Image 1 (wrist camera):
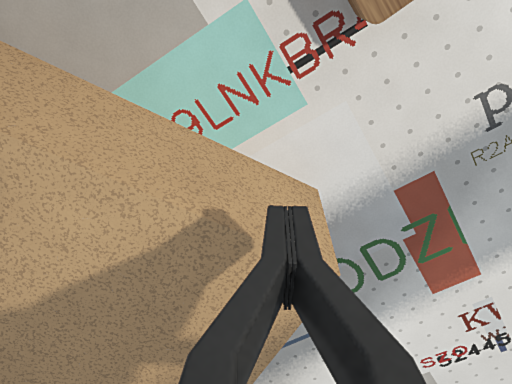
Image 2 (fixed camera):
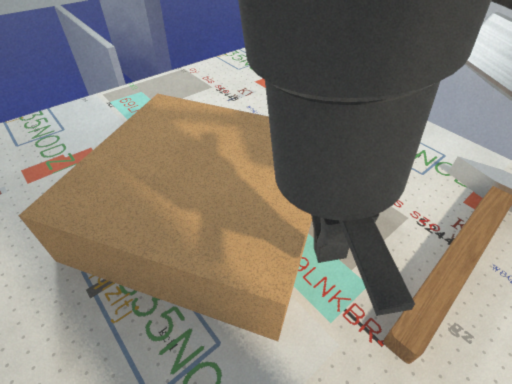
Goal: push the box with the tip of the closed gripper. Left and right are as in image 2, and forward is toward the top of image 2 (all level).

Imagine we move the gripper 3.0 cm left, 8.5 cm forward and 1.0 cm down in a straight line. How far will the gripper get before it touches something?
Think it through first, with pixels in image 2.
Path of the gripper's tip: [329, 253] to [277, 175]
Height above the table: 8.4 cm to 7.4 cm
Nothing is in the way.
Answer: All the way
